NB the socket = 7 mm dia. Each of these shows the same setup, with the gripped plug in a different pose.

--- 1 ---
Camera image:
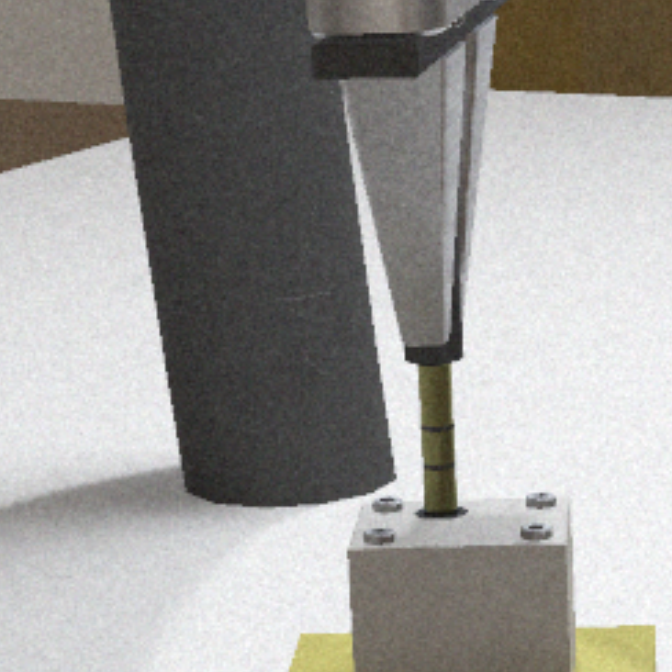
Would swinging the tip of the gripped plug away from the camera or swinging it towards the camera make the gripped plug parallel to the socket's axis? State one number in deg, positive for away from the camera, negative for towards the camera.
0
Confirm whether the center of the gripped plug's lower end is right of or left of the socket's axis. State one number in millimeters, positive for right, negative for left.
0.0
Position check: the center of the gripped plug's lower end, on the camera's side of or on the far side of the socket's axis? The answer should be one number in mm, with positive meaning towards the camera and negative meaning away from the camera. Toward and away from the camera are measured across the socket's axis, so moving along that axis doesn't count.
0.0

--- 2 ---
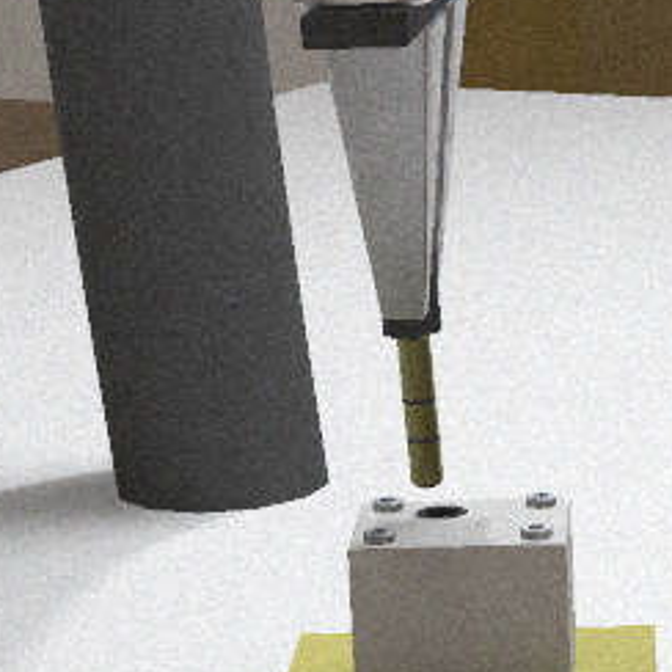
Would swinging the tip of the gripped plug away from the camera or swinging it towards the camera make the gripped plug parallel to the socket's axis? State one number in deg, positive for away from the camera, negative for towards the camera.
0
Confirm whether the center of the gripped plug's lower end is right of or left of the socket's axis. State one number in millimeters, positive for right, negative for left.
-2.3
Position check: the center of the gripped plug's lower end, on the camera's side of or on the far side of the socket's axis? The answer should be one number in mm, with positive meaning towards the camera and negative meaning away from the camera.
-0.4

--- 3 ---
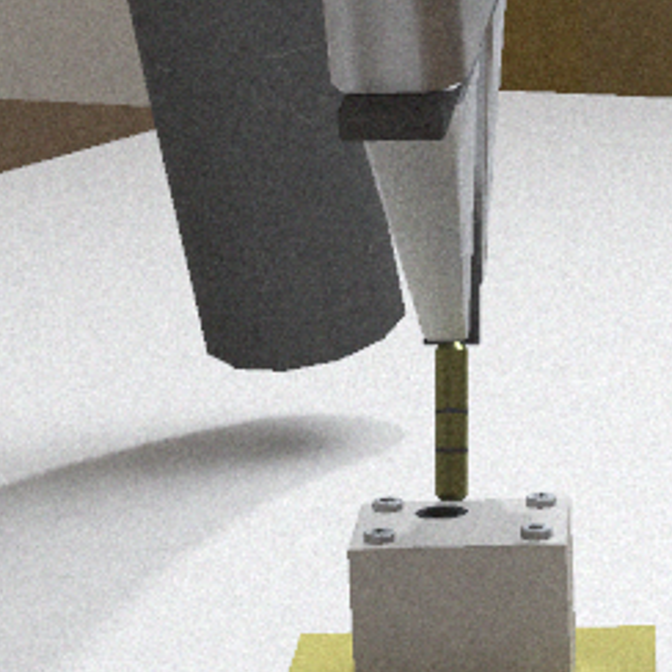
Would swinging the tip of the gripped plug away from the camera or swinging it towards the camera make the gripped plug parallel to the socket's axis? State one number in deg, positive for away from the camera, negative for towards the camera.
18
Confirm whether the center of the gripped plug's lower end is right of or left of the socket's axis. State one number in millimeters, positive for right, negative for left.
2.0
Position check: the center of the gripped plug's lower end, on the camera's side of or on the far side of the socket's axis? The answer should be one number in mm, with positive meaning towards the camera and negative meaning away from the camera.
-5.4

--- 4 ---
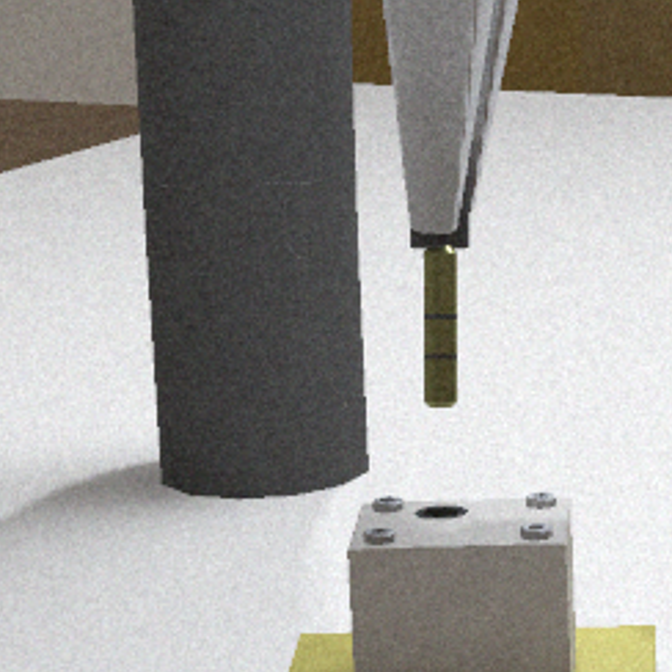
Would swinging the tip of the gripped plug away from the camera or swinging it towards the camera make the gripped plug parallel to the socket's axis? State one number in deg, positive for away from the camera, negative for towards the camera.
15
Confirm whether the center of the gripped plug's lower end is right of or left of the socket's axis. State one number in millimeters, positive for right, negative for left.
0.9
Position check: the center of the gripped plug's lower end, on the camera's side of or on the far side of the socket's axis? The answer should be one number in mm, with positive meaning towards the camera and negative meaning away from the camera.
3.8

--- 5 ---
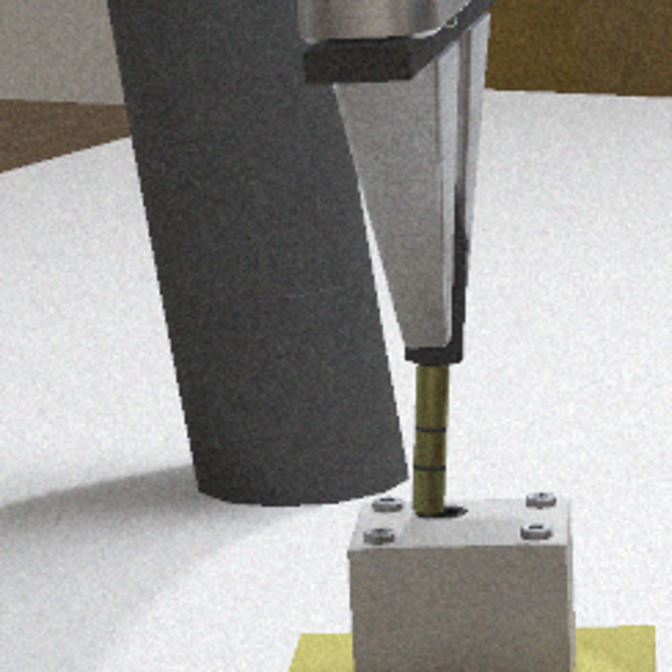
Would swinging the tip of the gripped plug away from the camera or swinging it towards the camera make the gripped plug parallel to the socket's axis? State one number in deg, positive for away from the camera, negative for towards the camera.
1
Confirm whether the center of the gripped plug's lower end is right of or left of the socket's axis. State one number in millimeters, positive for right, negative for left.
-2.5
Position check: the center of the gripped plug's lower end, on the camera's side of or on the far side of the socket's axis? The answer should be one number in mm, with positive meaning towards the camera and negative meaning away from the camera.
1.8

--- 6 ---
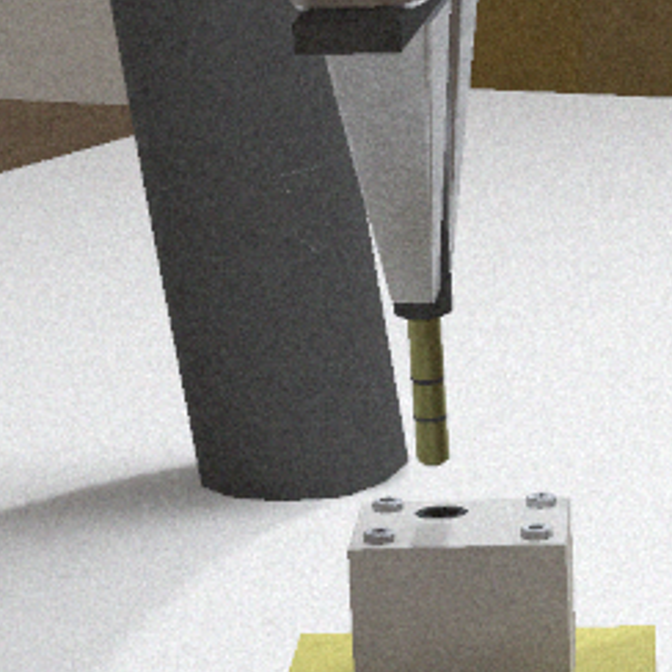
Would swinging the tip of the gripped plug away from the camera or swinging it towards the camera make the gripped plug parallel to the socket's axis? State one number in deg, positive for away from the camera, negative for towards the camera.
-5
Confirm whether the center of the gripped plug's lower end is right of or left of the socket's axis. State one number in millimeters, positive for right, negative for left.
-1.0
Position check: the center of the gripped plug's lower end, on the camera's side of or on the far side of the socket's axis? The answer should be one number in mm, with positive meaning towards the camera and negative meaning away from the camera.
2.7
